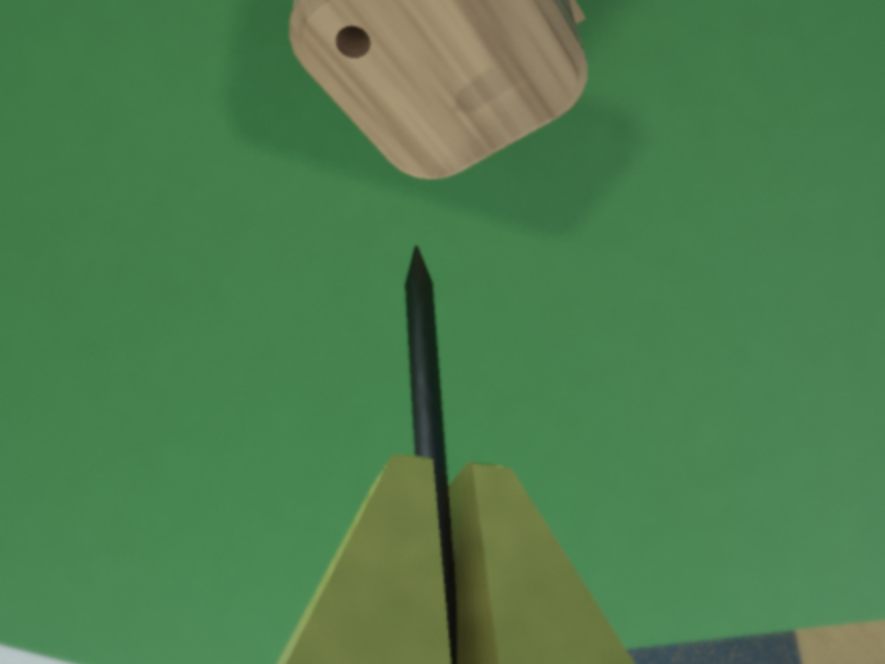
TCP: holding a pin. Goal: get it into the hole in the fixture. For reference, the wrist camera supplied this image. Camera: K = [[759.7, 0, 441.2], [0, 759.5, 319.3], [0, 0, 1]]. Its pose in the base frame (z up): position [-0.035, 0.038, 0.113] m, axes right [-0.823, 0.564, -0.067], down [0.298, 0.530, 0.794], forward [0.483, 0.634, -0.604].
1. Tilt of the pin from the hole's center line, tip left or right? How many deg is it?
4° left
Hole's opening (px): (353, 42)
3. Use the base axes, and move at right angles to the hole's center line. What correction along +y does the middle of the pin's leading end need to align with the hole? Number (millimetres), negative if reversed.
-21.6
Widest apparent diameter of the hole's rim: 36 px
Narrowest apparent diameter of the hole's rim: 32 px
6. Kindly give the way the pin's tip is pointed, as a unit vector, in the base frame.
[-0.02, -0.27, -0.96]
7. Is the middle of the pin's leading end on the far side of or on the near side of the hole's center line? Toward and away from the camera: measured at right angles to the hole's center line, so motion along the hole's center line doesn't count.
Far side
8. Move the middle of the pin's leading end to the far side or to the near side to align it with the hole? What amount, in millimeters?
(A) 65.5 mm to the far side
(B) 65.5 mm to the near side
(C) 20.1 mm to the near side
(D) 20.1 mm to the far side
C
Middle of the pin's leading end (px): (416, 246)
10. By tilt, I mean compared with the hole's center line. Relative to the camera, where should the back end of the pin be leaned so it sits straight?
Toward the camera
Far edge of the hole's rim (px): (352, 58)
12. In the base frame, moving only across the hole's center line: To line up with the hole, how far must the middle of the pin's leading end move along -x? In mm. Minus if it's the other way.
+5.3
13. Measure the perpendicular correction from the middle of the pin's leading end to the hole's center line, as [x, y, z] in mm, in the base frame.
[-5.3, -21.6, -0.6]
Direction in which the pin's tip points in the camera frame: [-0.07, -0.91, 0.41]
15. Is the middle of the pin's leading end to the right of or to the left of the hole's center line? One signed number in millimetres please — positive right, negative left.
+9.6
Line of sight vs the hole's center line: 29°
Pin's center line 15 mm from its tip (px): (423, 347)
